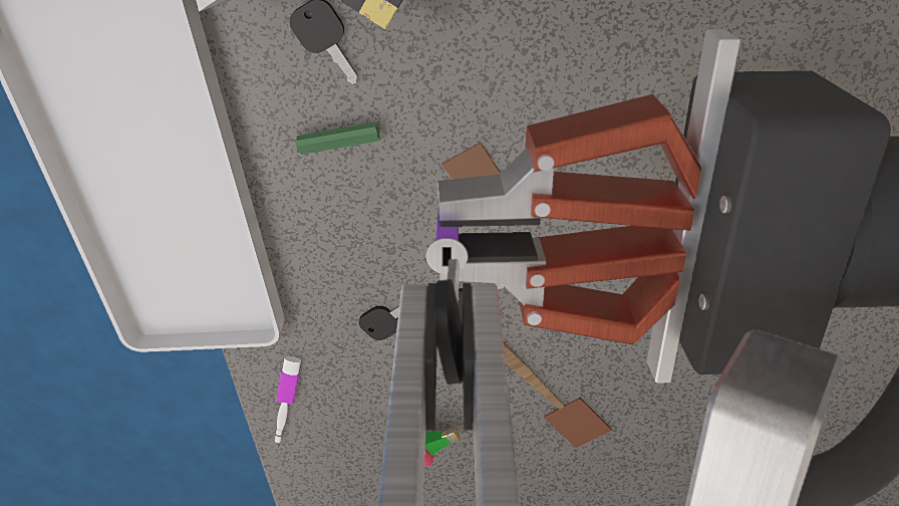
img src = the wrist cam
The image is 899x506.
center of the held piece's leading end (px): x=455, y=263
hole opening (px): x=446, y=256
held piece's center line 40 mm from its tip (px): x=448, y=349
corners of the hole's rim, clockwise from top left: x=442, y=246, x=451, y=246, x=451, y=266, x=442, y=266
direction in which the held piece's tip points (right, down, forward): [0.05, -0.51, 0.86]
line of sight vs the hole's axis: 31°
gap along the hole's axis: 7.4 mm
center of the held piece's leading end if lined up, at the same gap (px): x=446, y=269
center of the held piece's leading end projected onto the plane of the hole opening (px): x=455, y=250
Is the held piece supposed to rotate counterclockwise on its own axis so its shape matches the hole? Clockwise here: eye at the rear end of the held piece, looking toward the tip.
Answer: no
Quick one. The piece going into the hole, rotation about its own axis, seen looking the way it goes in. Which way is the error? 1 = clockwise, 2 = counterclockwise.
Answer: 2
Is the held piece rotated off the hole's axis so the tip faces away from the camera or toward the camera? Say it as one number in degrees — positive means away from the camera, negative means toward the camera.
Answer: 0
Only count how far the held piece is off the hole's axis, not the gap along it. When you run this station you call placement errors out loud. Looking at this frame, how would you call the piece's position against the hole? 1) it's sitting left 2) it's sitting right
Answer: 2
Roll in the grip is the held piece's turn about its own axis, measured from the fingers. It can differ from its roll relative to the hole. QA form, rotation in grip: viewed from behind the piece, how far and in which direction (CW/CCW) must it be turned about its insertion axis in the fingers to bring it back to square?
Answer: 10° CW
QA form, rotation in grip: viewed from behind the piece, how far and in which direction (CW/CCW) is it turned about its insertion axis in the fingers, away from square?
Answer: 10° CCW
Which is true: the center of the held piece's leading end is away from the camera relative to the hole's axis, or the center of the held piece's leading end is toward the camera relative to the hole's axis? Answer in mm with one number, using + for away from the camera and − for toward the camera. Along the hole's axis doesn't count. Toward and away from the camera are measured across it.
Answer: -2.4
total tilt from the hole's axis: 2°
